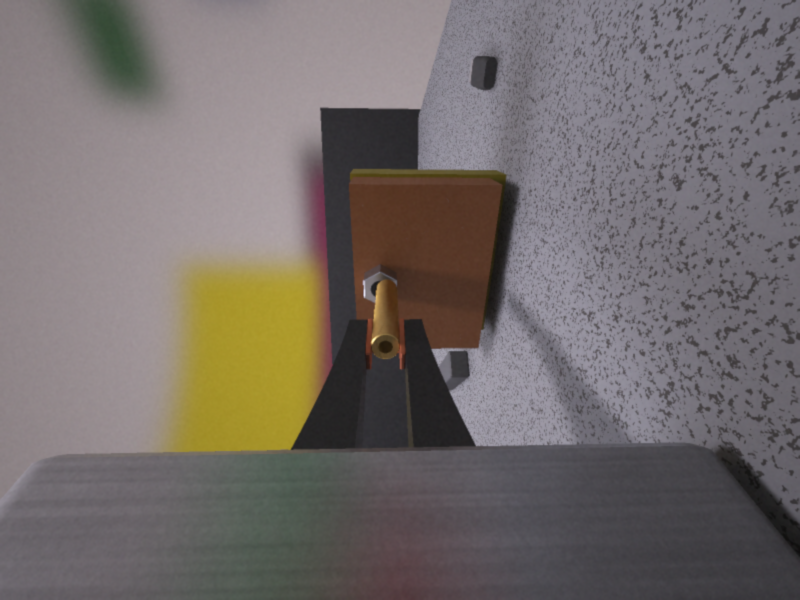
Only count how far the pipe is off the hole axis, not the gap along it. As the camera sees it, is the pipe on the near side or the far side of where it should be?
the near side

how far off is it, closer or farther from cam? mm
closer, 3.7 mm

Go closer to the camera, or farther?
Farther.

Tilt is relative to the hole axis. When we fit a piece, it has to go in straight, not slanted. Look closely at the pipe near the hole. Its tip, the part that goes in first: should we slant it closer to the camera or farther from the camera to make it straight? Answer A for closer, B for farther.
A

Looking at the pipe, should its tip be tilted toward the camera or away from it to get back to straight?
toward

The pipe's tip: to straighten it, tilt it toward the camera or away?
Toward, by 5°.

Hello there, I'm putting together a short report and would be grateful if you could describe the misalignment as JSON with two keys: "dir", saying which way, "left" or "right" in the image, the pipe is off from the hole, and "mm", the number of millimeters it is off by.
{"dir": "right", "mm": 3.0}

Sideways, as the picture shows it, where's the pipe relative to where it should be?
Too far right
